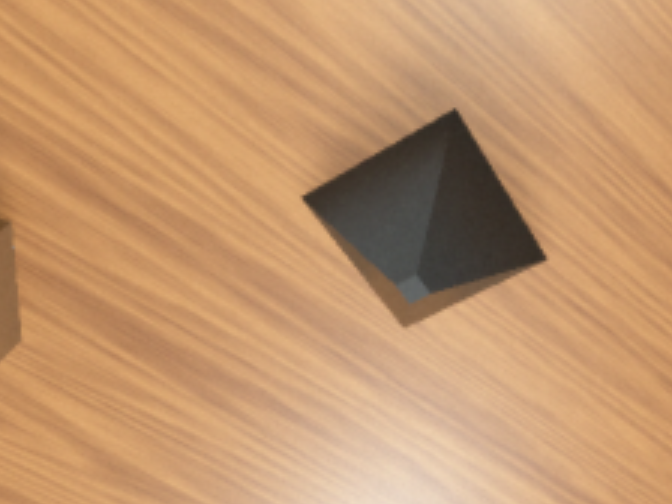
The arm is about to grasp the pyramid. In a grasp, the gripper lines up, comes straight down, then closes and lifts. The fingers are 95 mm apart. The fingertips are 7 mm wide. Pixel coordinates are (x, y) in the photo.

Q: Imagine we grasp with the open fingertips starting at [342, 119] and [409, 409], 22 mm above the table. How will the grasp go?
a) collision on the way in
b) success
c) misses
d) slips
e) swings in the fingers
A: d
